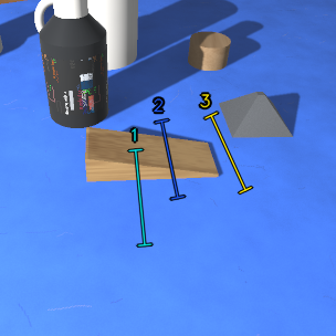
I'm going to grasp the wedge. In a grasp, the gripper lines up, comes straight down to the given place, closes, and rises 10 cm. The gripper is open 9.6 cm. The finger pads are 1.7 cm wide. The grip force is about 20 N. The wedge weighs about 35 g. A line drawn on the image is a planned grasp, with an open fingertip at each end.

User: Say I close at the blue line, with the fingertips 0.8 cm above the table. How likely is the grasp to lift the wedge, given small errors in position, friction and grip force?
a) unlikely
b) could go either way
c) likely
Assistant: c
